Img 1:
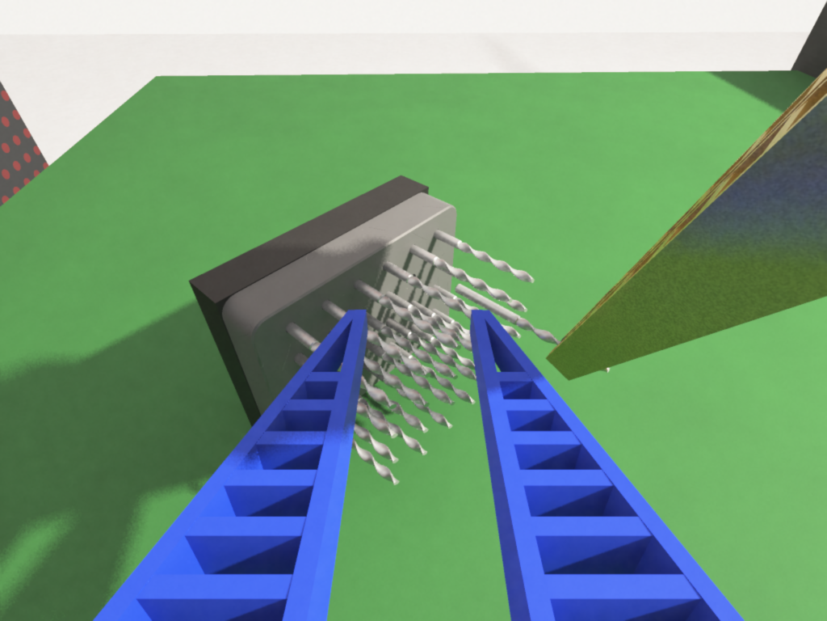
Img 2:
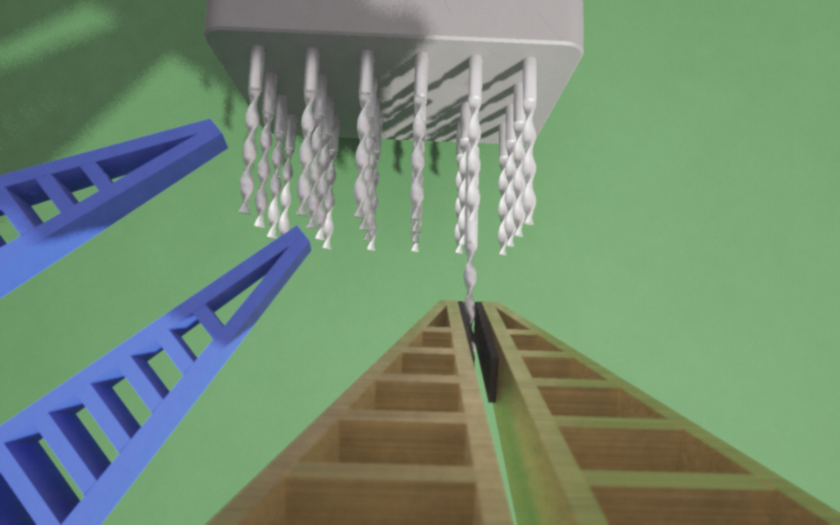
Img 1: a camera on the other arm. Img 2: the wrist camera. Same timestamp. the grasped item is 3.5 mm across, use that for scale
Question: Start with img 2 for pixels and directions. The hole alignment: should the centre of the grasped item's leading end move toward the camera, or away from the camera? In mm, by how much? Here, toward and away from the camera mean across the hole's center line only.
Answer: away, 7.1 mm
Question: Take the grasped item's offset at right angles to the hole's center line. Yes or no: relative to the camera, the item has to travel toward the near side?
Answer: No
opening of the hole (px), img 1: (412, 278)
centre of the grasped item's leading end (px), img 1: (457, 287)
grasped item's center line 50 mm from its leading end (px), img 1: (581, 355)
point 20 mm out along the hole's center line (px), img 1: (451, 300)
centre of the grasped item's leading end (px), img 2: (472, 147)
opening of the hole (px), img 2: (470, 83)
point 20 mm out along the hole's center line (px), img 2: (469, 149)
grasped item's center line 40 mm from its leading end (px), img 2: (469, 294)
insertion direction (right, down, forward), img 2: [0.03, -0.99, 0.16]
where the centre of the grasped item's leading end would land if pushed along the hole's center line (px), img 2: (474, 71)
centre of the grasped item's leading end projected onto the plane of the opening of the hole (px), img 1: (413, 263)
